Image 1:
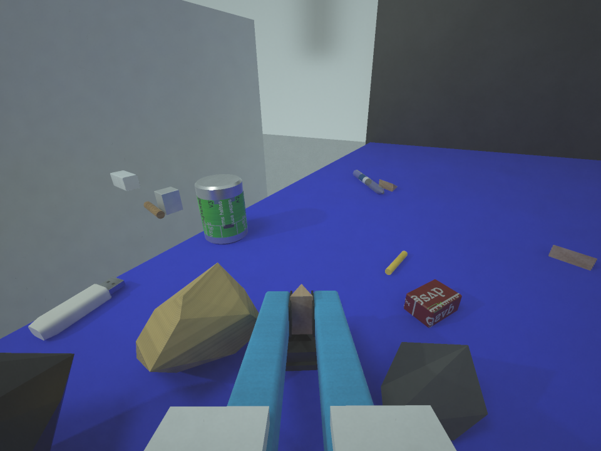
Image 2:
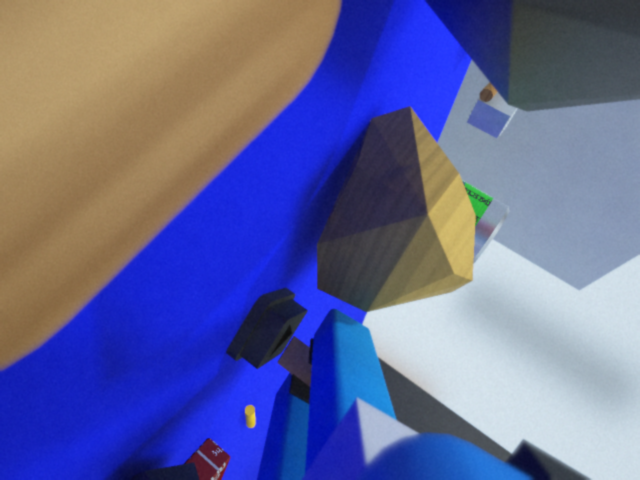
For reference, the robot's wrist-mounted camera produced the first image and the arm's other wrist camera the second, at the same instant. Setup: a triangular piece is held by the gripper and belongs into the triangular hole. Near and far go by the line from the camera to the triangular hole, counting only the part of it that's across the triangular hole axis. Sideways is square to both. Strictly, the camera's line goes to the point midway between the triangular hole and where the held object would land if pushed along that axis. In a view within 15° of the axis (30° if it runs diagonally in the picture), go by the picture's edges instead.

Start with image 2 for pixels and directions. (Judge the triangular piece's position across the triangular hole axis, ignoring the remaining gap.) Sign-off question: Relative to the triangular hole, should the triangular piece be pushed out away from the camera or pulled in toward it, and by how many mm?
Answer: In toward the camera, 1.8 mm
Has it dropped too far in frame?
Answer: Yes
